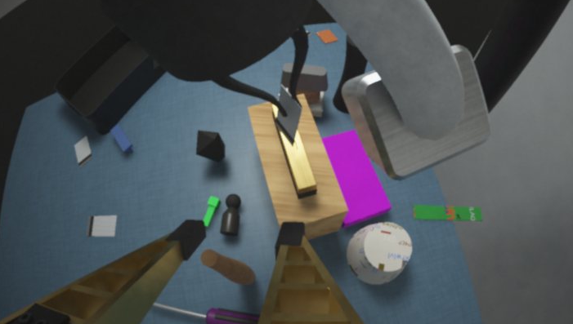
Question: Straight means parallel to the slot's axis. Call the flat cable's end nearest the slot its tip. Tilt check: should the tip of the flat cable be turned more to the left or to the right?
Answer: right
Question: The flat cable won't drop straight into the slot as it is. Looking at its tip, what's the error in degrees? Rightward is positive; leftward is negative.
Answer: -9°
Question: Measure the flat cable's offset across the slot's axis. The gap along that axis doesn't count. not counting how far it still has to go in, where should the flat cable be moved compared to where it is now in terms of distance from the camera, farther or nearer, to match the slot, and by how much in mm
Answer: farther, 2.5 mm
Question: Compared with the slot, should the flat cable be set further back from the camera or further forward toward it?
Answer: Further back
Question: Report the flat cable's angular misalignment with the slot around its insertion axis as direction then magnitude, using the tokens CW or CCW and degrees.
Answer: CCW 18
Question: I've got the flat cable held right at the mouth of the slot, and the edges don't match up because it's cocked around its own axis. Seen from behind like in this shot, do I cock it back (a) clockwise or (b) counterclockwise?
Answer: a
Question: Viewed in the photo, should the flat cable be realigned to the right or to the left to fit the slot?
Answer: Right
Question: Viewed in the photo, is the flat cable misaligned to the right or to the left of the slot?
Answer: Left
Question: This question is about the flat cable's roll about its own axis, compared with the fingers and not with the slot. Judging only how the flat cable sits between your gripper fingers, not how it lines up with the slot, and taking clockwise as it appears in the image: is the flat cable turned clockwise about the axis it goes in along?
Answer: No
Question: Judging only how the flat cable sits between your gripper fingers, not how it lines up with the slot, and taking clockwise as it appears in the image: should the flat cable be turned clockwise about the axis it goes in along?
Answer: Yes
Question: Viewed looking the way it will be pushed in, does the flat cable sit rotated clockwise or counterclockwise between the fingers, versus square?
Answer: counterclockwise
